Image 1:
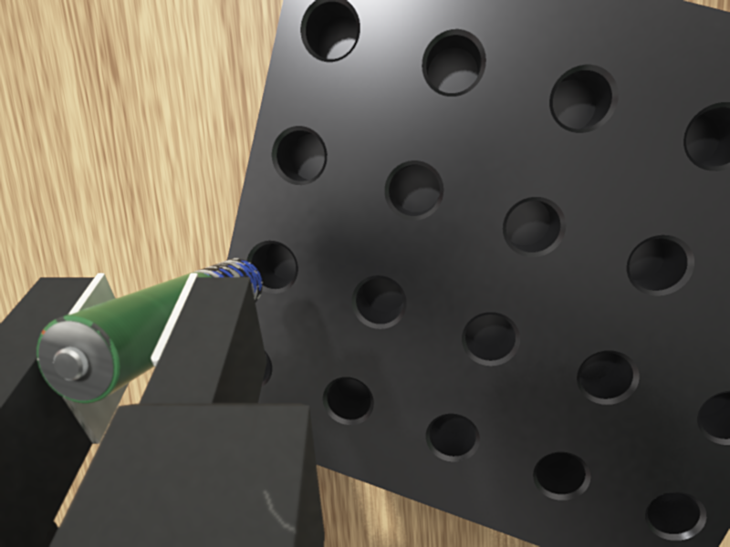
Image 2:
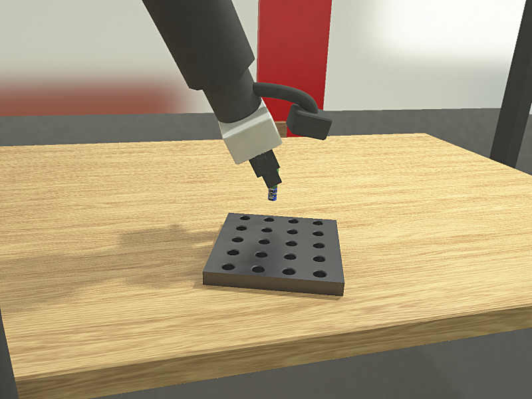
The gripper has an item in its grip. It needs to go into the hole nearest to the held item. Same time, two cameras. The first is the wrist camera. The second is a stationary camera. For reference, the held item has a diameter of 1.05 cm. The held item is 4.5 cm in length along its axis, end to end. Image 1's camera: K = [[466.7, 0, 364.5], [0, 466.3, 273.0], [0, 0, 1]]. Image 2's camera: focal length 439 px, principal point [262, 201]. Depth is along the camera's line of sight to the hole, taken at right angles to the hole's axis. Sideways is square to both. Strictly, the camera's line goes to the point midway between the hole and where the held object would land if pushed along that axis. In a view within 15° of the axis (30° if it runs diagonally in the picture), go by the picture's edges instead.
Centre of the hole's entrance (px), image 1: [272, 267]
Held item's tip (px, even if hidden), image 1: [238, 283]
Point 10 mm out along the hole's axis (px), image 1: [257, 275]
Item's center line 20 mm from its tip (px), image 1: [187, 308]
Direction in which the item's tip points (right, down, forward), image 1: [0.16, -0.18, 0.97]
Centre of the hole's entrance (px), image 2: [268, 219]
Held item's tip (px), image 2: [272, 199]
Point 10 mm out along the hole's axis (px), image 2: [269, 211]
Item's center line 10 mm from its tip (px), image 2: [272, 191]
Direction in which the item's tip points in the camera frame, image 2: [-0.06, 0.93, 0.37]
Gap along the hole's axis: 27.1 mm
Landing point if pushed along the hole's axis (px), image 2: [271, 220]
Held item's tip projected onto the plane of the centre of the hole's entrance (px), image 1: [282, 259]

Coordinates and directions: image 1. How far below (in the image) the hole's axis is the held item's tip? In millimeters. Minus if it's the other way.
-0.5

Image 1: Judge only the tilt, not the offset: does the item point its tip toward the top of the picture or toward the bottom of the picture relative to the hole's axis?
Down

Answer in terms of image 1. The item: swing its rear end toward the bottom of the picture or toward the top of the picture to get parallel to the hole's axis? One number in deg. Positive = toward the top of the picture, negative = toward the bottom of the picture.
-2

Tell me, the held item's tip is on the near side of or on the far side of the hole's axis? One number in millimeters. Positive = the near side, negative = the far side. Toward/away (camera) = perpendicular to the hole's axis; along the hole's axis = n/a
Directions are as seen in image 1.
+3.7

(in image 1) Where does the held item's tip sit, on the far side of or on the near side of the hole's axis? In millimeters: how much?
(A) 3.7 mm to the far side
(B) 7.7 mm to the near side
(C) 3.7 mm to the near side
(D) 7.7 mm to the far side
C

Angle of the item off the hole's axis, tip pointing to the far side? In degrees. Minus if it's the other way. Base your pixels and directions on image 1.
+1

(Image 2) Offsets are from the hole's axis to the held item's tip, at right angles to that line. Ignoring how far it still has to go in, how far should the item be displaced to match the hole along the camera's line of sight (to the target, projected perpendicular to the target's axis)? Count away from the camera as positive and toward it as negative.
+2.4 mm

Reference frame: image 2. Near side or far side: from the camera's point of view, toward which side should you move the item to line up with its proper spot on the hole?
Far side
